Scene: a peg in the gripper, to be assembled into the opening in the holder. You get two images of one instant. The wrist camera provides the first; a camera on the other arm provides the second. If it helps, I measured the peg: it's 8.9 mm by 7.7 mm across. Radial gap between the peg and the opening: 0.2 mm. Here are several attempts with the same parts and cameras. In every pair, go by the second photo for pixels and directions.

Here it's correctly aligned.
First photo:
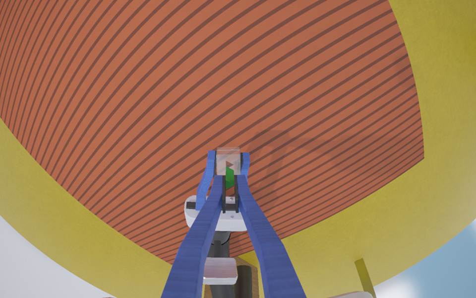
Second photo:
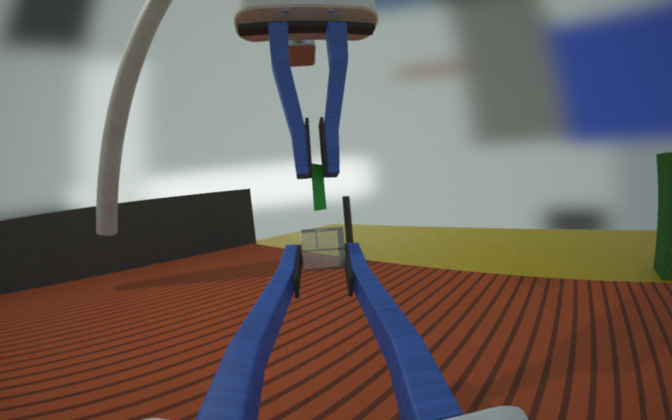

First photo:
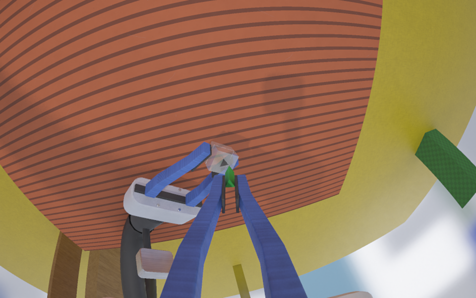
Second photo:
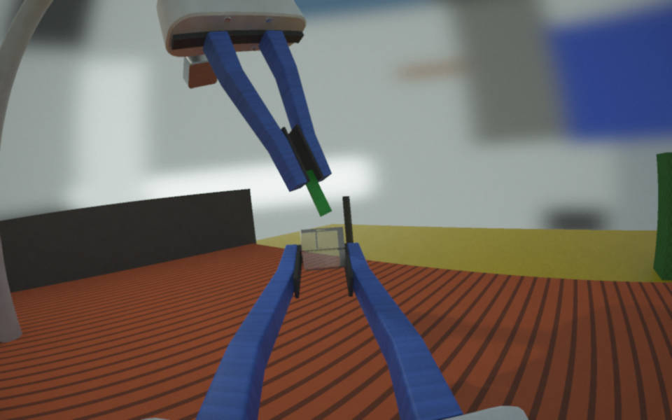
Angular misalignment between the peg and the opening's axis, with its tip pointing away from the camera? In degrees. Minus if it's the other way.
4
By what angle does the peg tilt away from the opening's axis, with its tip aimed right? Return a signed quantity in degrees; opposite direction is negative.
21
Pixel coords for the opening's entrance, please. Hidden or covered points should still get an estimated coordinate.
(320, 230)

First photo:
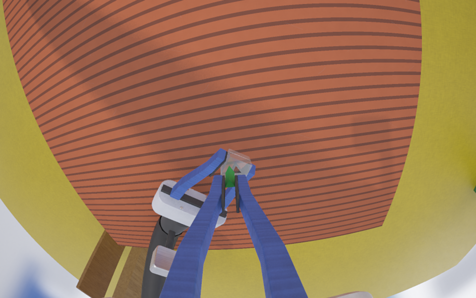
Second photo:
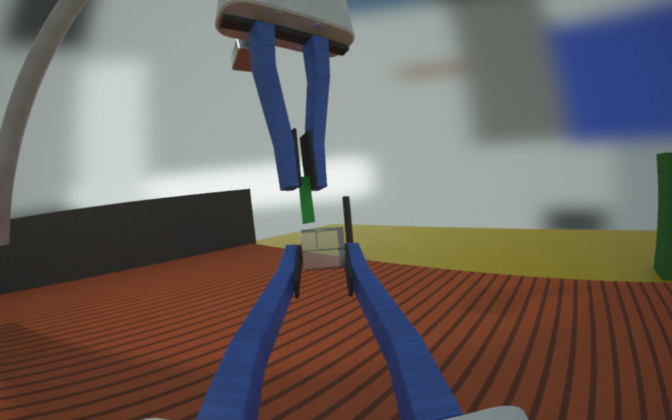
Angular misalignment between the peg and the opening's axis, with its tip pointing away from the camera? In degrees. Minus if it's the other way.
0
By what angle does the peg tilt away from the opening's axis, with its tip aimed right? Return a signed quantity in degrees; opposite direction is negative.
2
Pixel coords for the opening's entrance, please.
(320, 230)
